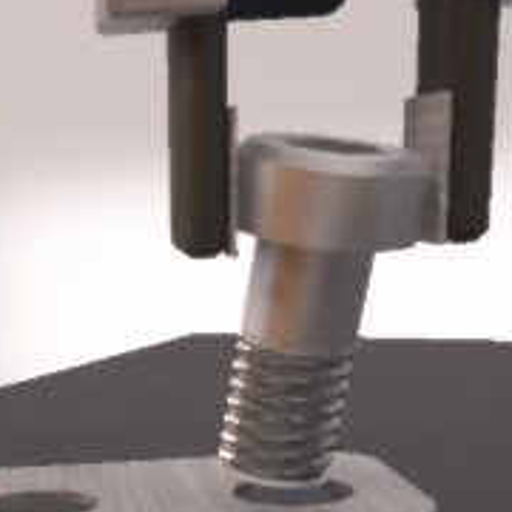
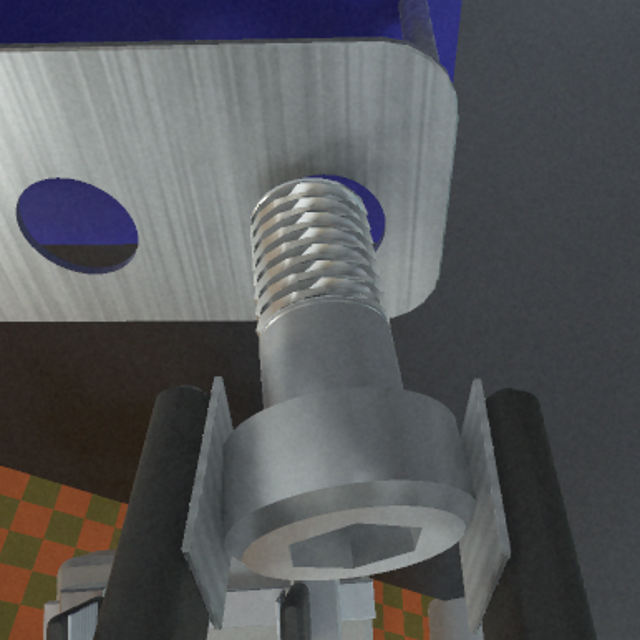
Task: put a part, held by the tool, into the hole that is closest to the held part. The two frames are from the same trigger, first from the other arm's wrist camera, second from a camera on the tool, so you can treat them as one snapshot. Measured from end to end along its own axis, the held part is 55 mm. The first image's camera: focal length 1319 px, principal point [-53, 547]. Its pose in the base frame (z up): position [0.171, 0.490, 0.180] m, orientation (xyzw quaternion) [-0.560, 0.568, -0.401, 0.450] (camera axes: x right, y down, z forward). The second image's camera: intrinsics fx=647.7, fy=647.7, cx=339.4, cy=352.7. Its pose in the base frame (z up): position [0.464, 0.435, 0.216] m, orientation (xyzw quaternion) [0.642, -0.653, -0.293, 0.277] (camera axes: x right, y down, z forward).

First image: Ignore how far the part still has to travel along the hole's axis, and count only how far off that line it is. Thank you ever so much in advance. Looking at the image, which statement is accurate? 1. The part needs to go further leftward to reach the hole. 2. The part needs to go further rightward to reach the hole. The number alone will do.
2

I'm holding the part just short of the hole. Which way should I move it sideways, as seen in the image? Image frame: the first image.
Right.

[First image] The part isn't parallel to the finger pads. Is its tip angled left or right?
left

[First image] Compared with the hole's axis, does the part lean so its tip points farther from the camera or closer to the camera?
farther

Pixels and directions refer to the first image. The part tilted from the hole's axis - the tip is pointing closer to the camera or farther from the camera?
farther

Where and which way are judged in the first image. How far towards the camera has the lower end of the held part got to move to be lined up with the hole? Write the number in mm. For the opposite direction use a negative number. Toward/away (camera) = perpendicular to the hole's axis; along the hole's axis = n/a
3

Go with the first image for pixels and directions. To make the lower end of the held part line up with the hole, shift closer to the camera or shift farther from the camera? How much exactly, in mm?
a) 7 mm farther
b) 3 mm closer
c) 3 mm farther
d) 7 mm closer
b

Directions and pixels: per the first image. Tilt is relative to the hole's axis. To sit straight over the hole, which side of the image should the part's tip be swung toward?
Right

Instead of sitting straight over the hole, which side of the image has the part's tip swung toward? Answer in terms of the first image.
Left
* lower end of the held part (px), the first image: [271, 470]
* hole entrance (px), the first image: [292, 490]
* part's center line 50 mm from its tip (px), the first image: [327, 180]
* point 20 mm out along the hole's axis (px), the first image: [293, 376]
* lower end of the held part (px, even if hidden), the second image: [308, 220]
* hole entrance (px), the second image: [326, 226]
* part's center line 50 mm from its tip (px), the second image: [348, 505]
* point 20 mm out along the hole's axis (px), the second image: [322, 305]
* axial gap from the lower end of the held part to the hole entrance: 3 mm
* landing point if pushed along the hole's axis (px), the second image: [308, 210]
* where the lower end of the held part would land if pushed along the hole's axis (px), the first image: [271, 487]

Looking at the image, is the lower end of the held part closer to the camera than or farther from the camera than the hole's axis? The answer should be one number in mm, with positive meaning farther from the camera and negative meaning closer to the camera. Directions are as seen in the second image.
-3
